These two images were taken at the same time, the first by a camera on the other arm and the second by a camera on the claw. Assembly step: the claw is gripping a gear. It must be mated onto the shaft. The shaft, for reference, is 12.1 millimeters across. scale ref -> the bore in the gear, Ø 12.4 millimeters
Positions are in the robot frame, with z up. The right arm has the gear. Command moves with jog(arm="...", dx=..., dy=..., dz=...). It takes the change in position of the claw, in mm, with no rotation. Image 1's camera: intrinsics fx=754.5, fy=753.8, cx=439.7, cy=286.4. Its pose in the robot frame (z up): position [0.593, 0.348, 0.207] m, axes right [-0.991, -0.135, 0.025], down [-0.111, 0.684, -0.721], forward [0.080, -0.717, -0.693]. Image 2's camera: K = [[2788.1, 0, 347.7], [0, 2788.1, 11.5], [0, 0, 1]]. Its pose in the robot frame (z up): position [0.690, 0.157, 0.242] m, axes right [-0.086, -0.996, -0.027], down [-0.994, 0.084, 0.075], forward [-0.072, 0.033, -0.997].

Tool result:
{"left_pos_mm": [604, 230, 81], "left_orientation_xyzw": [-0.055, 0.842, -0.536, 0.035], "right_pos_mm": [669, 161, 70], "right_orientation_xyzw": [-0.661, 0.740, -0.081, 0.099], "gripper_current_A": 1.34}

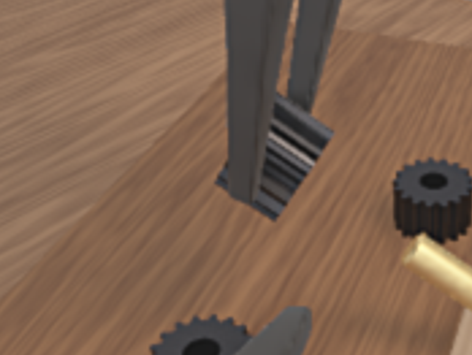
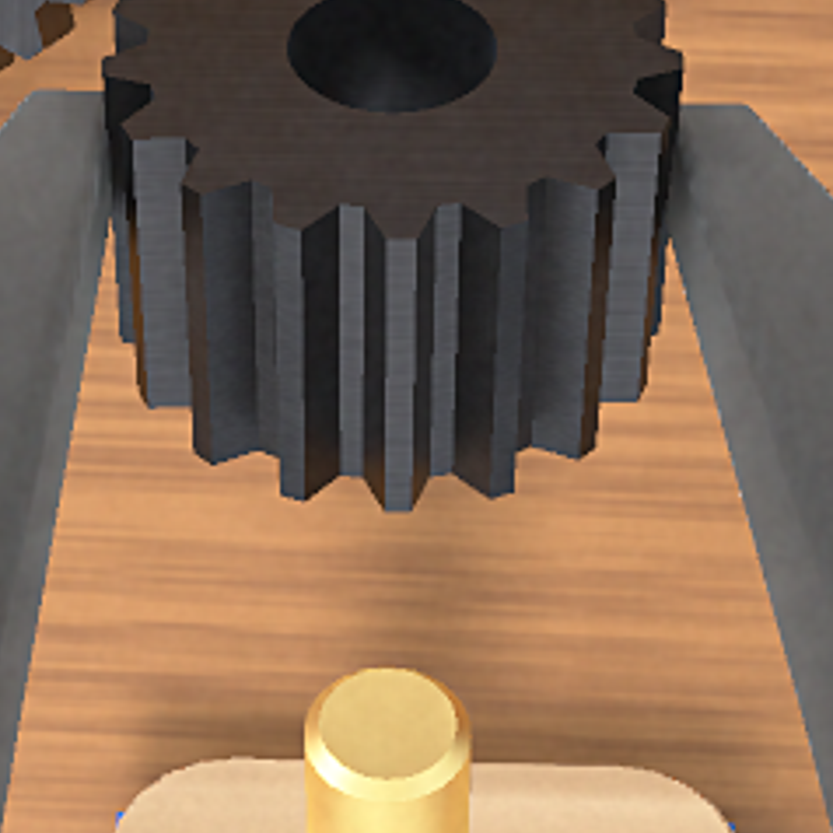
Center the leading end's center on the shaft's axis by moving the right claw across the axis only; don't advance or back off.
jog(arm="right", dx=0, dy=0, dz=0)
